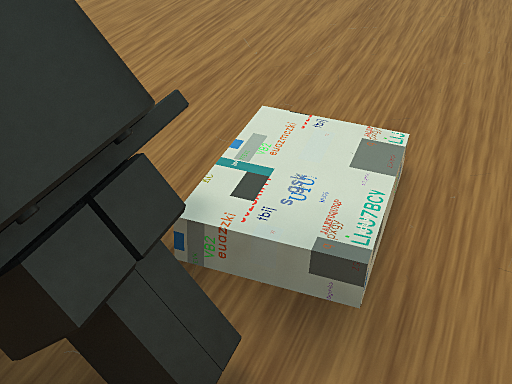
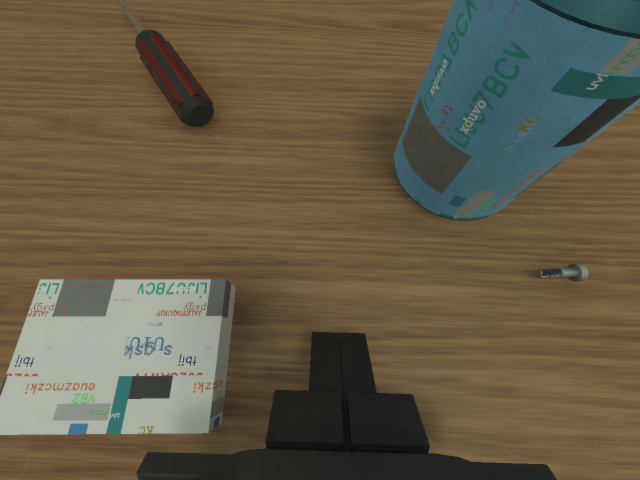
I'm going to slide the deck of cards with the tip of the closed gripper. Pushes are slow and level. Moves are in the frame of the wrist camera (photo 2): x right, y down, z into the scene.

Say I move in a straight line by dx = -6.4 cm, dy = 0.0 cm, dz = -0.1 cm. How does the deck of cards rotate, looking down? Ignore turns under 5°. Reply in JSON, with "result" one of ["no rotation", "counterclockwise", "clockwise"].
{"result": "no rotation"}

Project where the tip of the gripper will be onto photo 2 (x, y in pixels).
(197, 349)

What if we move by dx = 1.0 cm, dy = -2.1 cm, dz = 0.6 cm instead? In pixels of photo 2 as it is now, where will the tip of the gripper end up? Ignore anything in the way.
(358, 300)

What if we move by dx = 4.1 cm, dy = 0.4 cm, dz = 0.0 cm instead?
(426, 357)

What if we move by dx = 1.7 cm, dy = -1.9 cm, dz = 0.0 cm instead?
(374, 306)

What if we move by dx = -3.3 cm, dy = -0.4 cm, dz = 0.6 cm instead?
(267, 336)

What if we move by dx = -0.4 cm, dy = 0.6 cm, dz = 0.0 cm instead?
(328, 362)
